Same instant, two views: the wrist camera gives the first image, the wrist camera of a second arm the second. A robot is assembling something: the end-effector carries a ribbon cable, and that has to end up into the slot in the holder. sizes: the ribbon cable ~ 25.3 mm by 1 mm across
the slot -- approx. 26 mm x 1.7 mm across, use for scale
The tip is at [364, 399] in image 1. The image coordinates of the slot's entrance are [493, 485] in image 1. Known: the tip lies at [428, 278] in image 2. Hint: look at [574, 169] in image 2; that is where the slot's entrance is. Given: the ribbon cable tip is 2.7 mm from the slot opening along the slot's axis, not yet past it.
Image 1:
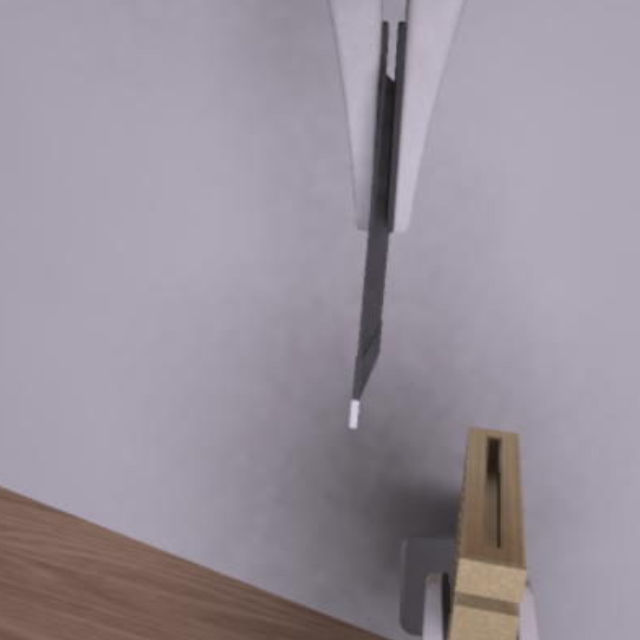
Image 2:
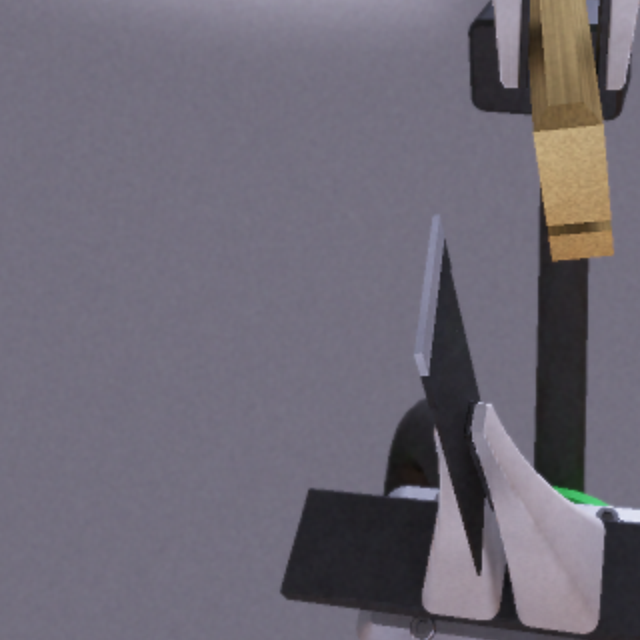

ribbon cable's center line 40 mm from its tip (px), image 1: [388, 139]
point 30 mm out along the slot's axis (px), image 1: [522, 271]
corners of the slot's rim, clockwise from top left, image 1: [488, 437], [499, 438], [500, 546], [486, 544]
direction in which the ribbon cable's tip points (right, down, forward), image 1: [-0.08, 0.98, 0.18]
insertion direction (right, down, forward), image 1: [-0.04, 0.95, 0.30]
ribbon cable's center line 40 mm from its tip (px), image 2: [475, 467]
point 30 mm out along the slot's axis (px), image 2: [589, 303]
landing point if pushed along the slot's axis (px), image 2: [424, 265]
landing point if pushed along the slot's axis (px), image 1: [363, 414]
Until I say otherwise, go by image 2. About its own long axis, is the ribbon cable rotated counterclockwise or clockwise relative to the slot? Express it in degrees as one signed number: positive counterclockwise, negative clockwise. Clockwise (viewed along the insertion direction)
1
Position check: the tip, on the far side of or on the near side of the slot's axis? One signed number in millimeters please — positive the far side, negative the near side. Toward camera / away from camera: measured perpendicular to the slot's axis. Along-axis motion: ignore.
-11.6
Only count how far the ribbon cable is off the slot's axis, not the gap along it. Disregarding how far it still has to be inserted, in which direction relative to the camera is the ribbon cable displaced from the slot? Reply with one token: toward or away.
toward
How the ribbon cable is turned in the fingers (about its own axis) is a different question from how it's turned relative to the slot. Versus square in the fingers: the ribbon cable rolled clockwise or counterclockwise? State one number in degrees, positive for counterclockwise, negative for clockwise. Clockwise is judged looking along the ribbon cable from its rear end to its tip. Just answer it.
-8
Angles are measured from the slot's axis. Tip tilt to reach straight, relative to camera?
8° toward the camera.
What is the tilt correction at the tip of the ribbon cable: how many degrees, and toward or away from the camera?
8° toward the camera
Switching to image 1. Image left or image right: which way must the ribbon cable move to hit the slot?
Image right
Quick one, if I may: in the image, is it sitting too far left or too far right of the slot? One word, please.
left
